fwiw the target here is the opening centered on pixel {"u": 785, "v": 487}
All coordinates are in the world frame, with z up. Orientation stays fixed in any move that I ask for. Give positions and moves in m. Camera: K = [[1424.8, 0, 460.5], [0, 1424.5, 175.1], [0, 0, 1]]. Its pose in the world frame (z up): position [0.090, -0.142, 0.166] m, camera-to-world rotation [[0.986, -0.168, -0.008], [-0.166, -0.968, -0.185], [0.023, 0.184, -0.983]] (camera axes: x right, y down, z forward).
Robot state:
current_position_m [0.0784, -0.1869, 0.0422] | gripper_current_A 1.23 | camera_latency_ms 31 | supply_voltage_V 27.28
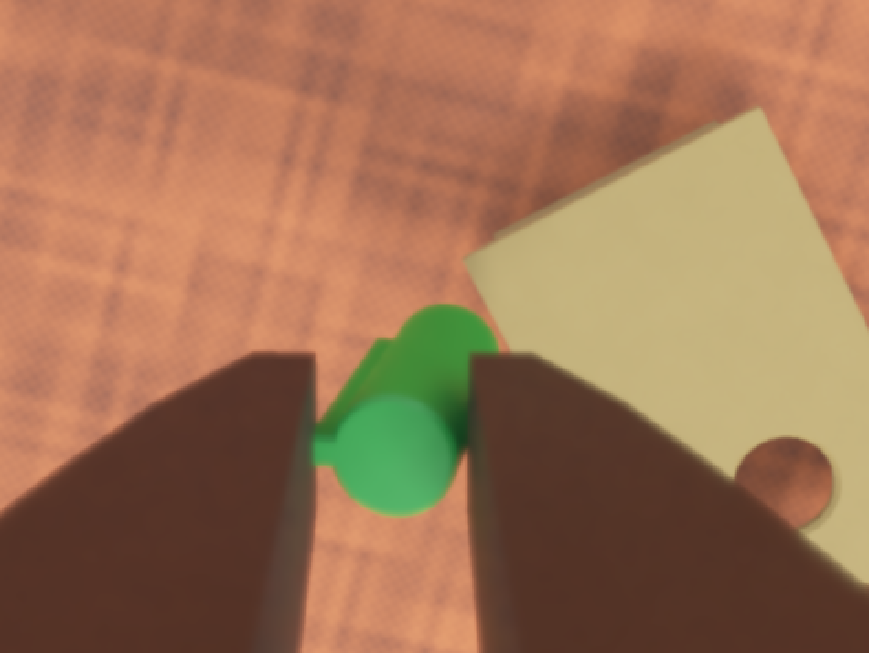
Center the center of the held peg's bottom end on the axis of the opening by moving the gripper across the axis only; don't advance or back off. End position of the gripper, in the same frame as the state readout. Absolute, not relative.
[0.1134, -0.2120, 0.0422]
